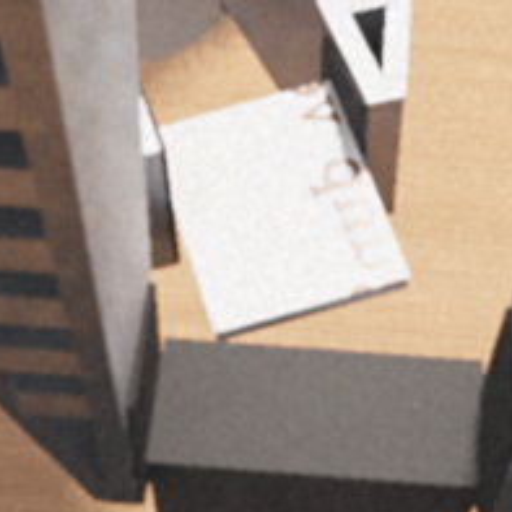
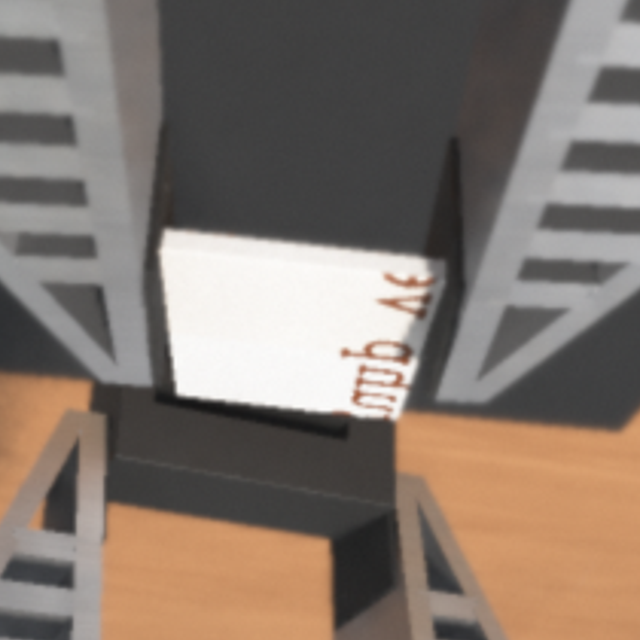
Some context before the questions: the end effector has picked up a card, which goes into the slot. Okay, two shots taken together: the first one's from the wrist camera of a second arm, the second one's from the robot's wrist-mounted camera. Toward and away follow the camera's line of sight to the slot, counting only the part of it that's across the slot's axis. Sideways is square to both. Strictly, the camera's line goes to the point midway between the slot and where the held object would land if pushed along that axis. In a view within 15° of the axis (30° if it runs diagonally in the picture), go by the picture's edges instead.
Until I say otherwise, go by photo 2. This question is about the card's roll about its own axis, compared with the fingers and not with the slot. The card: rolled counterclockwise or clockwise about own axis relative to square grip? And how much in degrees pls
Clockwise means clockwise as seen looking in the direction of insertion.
Clockwise, 4°
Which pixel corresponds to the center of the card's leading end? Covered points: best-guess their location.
x=287, y=398
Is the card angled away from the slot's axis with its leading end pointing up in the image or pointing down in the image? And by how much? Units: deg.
Down, 15°
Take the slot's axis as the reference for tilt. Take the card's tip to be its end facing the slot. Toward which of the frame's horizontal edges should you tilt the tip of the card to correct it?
Toward the top edge
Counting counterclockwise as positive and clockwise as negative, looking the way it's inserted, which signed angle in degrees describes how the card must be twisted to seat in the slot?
4°
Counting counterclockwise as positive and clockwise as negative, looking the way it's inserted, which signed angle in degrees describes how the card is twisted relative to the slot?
-4°
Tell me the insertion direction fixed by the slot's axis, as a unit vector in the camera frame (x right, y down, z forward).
[-0.37, 0.28, 0.89]
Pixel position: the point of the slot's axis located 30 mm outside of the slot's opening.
x=372, y=300
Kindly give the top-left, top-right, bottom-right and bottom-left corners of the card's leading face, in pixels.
x=180, y=377, x=397, y=402, x=396, y=420, x=177, y=395
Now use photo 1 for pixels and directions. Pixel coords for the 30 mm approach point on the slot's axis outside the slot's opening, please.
x=321, y=193
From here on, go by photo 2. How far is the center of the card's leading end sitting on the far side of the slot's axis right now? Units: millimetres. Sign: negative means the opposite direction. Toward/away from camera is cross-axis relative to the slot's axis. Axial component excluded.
-2
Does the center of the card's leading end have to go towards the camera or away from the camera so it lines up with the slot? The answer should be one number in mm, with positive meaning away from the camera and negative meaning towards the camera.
2
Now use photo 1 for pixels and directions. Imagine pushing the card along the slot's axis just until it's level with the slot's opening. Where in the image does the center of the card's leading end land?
x=307, y=380
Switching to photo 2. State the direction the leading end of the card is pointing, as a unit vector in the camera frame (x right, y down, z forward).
[-0.01, 0.28, 0.96]
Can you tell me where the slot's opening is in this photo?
x=254, y=412
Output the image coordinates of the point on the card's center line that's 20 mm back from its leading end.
x=296, y=317
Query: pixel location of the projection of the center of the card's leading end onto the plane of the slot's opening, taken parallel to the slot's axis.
x=254, y=429
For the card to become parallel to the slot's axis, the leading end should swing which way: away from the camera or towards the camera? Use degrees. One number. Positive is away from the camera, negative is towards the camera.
-15
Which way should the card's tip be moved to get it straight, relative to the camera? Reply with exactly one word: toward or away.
toward
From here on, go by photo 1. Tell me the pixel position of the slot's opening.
x=306, y=391
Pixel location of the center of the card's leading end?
x=313, y=311
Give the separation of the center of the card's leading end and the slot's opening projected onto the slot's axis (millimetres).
10 mm
